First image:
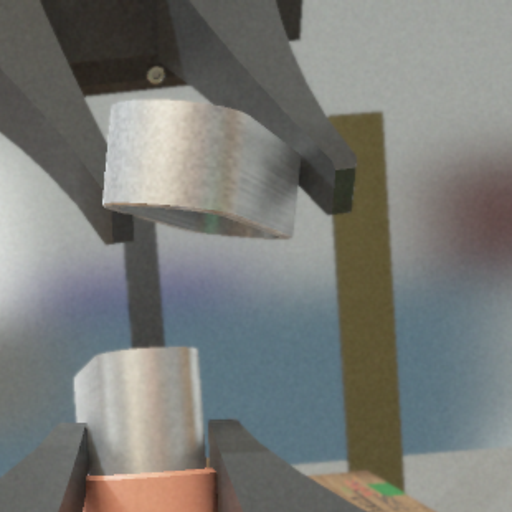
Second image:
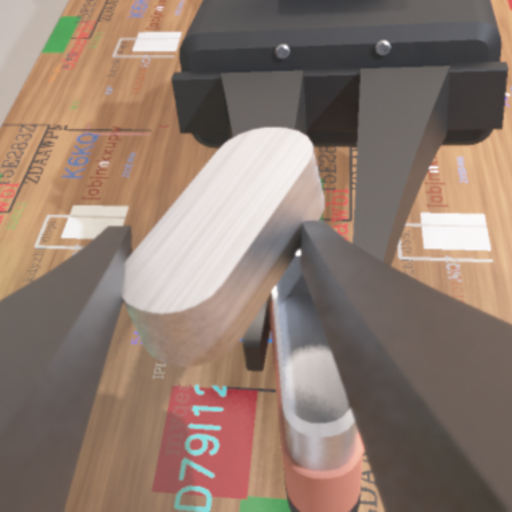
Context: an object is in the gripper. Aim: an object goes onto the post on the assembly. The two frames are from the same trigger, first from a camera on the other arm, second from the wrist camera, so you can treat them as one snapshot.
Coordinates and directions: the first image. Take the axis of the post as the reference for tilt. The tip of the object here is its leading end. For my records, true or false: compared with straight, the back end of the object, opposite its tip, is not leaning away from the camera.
True
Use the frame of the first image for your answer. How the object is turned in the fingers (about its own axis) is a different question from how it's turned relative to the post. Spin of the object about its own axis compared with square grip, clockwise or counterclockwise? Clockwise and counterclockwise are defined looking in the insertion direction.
clockwise
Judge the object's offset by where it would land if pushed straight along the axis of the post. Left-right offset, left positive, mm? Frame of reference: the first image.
-14.0 mm
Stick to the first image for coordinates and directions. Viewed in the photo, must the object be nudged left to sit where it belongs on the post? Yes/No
Yes
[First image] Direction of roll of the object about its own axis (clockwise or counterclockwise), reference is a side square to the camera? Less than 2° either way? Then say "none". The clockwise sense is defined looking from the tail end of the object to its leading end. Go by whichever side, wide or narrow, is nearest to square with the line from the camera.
clockwise
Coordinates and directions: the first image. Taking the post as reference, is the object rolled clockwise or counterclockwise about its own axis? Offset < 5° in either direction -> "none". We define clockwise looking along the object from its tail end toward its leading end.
clockwise
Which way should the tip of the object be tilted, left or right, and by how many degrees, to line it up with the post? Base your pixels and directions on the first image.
Right, 10 degrees
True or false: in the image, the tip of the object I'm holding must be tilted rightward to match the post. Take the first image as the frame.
True
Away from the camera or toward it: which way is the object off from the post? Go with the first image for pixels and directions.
toward
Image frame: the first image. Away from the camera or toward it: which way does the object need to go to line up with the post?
away
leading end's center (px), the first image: (206, 224)
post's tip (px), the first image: (129, 365)
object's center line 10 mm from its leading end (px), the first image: (212, 161)
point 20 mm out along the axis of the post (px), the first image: (121, 244)
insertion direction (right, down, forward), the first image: [0.07, 1.00, -0.07]
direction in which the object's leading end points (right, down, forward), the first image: [-0.09, 0.99, 0.11]
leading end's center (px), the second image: (238, 264)
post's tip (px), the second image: (311, 332)
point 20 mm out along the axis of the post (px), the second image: (309, 279)
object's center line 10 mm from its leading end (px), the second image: (225, 226)
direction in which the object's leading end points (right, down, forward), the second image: [0.26, 0.76, 0.59]
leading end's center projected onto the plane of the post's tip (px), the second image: (247, 322)
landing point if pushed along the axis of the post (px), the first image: (216, 358)
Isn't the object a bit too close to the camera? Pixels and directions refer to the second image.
No
